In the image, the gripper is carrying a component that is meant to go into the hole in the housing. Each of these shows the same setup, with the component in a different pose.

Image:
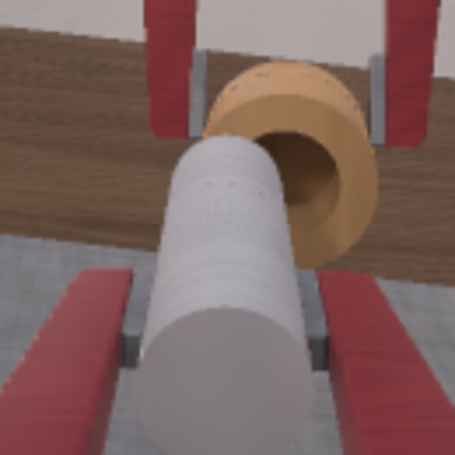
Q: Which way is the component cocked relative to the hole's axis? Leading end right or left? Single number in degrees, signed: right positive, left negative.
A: -4.2

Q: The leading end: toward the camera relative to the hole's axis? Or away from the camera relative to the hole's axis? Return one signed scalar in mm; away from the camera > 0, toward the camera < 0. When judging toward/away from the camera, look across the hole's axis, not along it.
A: 1
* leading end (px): (226, 188)
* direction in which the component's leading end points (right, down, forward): [0.00, -0.15, 0.99]

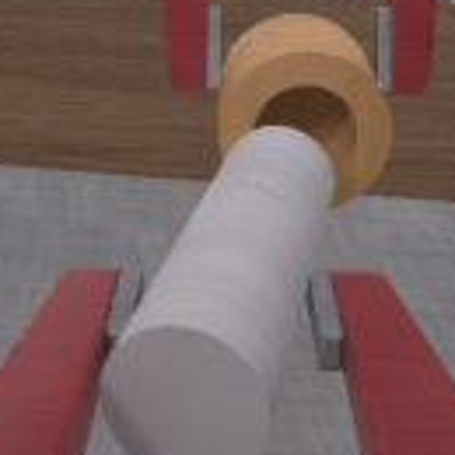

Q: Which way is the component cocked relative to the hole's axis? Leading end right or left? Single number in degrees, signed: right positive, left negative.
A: 12.4

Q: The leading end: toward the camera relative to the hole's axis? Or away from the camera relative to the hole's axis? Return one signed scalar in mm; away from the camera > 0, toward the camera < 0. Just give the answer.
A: 1
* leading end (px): (278, 178)
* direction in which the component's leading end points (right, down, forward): [0.22, -0.22, 0.95]

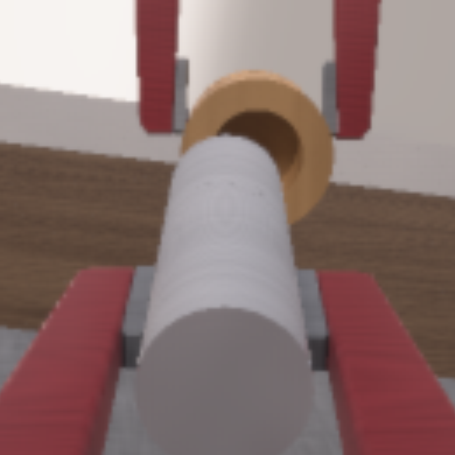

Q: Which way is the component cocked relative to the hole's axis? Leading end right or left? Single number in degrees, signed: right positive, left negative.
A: 0.0

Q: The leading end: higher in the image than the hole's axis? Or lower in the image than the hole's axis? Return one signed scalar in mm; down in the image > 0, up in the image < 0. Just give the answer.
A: 0
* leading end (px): (226, 188)
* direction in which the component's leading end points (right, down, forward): [0.00, -0.15, 0.99]

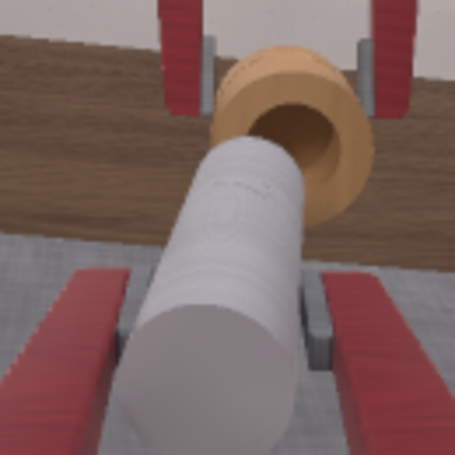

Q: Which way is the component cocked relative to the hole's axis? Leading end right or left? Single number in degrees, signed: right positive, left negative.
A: 5.5

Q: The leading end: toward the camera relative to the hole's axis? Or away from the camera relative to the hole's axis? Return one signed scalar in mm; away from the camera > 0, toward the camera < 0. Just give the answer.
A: -2
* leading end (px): (248, 190)
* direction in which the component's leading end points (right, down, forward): [0.10, -0.14, 0.99]

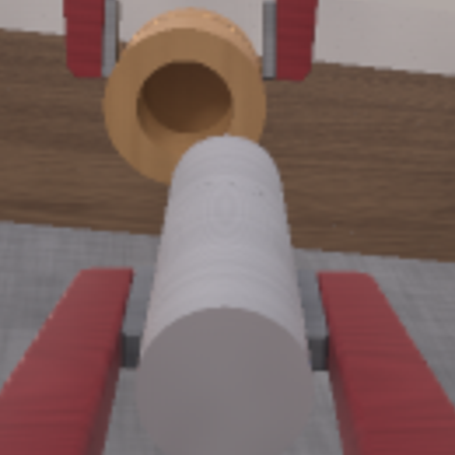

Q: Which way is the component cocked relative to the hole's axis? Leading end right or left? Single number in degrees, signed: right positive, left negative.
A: 0.0

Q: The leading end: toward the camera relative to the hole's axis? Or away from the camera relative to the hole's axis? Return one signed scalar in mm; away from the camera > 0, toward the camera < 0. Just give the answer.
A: 6
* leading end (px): (226, 188)
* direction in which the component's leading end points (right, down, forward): [0.00, -0.15, 0.99]

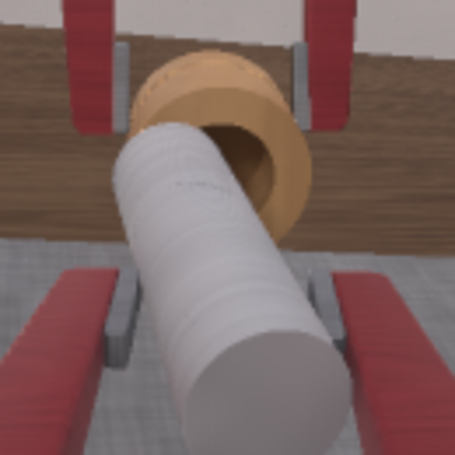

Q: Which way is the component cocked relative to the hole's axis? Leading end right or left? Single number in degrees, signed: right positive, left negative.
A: -8.4

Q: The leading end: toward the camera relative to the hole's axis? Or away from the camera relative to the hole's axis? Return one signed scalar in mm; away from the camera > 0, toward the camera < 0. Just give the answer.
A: -2
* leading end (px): (168, 175)
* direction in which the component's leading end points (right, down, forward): [-0.25, -0.24, 0.94]

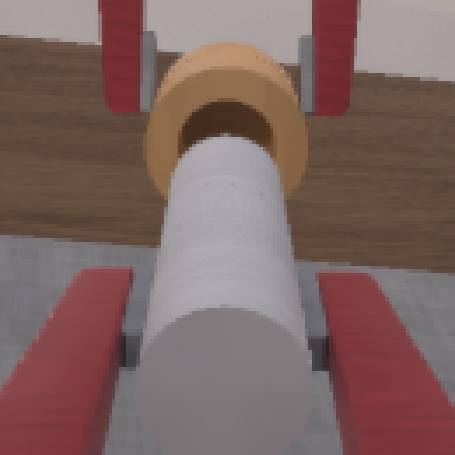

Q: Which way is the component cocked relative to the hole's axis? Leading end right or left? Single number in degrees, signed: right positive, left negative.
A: 0.0

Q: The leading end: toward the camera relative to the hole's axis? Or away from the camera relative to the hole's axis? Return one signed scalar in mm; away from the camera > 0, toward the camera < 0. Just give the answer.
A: 0
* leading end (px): (226, 188)
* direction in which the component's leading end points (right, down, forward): [0.00, -0.15, 0.99]

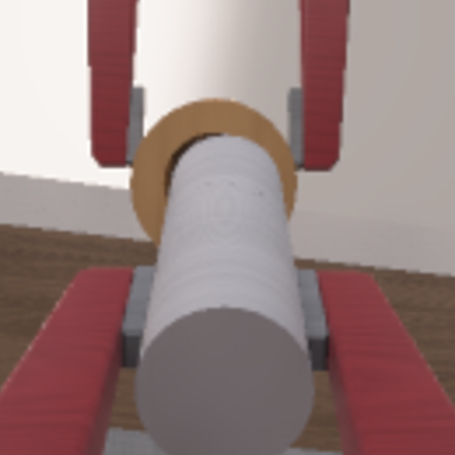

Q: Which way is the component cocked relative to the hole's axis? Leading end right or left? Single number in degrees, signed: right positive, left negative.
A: 0.1

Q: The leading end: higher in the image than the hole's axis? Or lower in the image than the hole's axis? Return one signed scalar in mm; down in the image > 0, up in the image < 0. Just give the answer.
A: -1
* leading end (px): (226, 188)
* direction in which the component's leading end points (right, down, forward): [0.00, -0.15, 0.99]
